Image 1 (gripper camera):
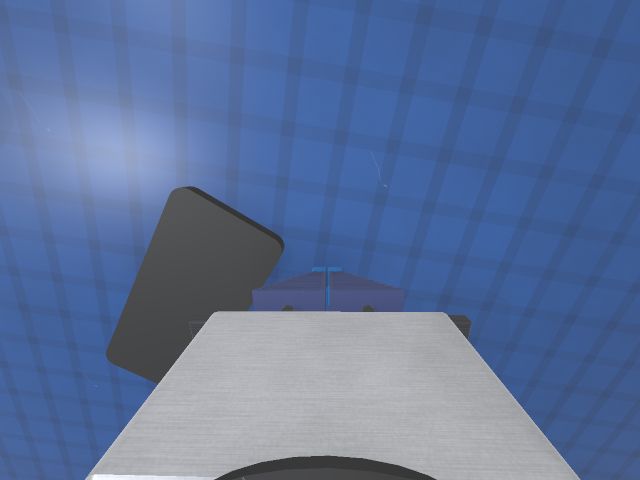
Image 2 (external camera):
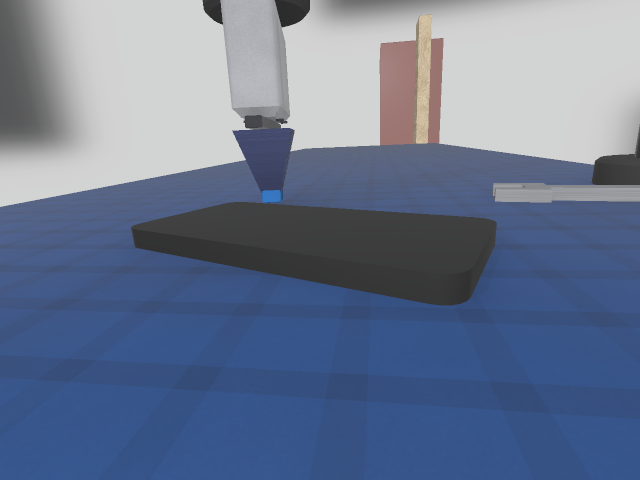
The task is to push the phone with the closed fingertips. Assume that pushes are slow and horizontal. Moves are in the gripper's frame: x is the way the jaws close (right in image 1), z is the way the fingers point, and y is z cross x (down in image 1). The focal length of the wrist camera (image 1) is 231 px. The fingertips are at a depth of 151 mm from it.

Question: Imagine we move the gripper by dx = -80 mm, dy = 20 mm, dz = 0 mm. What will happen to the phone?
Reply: It slides, and turns counterclockwise by about 15° (seen from above).
